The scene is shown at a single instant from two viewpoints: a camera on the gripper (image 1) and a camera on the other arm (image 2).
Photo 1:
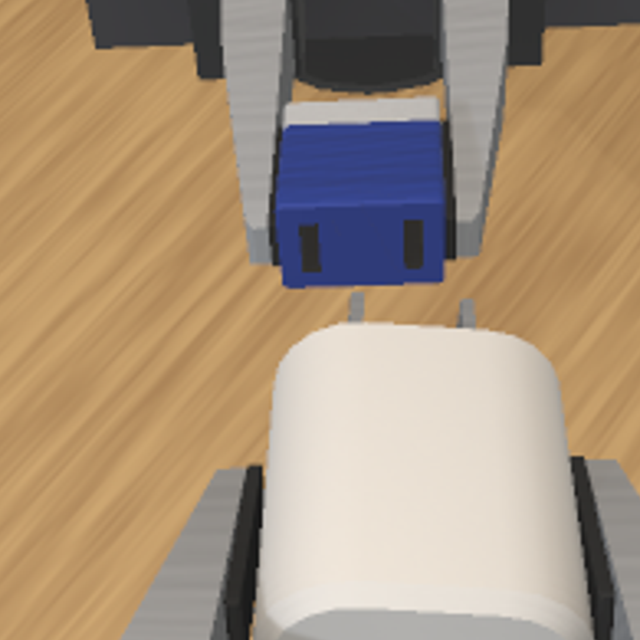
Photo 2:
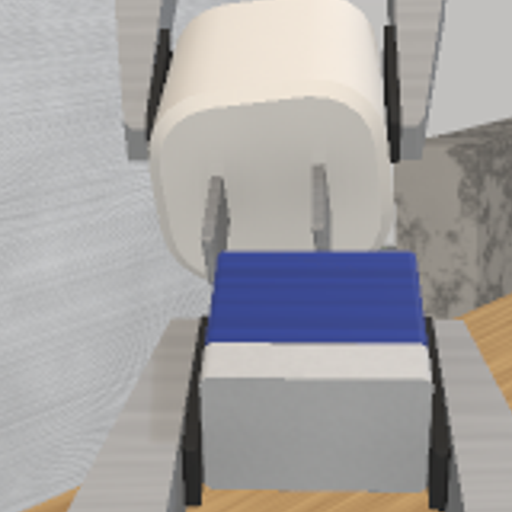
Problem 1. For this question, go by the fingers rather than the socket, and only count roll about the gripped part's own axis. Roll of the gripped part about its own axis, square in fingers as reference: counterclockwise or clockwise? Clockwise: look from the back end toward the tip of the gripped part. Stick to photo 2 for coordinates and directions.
clockwise
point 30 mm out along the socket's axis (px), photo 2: (316, 181)
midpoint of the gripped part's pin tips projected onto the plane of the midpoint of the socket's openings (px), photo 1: (408, 252)
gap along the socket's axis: 12.3 mm
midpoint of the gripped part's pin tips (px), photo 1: (409, 315)
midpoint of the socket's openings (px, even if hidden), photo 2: (315, 302)
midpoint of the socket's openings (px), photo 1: (361, 246)
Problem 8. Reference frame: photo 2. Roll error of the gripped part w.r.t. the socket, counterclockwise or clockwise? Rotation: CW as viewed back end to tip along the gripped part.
clockwise
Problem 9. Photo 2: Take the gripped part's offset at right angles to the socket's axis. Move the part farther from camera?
No
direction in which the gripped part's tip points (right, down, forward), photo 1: [0.03, -0.71, 0.70]
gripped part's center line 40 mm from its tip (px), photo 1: (415, 574)
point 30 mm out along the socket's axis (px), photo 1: (358, 411)
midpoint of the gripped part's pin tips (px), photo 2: (266, 257)
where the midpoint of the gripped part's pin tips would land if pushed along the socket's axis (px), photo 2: (262, 311)
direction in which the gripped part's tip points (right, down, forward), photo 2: [-0.08, 0.51, -0.85]
